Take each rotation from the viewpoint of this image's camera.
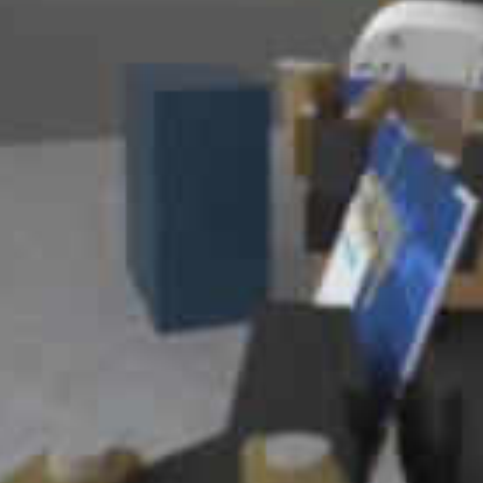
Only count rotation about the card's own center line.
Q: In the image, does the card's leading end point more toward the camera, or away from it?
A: Away
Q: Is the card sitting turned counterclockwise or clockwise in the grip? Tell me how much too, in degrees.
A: Clockwise, 18°
